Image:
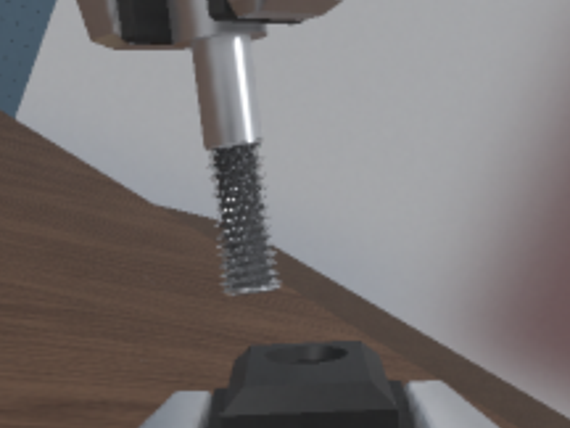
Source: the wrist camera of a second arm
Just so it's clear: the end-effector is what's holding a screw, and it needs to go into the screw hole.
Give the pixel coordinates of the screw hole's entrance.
(305, 354)

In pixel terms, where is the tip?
(251, 291)

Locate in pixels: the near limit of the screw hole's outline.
(306, 360)

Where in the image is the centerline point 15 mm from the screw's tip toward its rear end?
(232, 138)

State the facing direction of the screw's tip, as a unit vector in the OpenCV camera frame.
[0.12, 0.99, 0.10]

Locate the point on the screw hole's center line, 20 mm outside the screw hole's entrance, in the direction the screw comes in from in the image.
(296, 162)

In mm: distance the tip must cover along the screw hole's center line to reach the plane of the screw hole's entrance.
7.9 mm

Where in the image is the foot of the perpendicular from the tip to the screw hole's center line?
(302, 279)

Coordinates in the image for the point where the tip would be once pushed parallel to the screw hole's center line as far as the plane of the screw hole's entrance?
(256, 369)

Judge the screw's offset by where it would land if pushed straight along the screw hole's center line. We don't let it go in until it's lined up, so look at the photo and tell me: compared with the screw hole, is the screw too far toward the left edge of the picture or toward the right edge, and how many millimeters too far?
Toward the left edge, 5.2 mm

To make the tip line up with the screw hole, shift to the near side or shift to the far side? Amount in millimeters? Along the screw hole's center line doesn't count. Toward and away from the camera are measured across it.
6.3 mm to the far side

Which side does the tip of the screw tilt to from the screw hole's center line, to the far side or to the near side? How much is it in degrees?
4° to the near side

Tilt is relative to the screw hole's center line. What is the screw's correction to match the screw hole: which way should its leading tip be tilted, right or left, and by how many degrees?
Left, 4 degrees
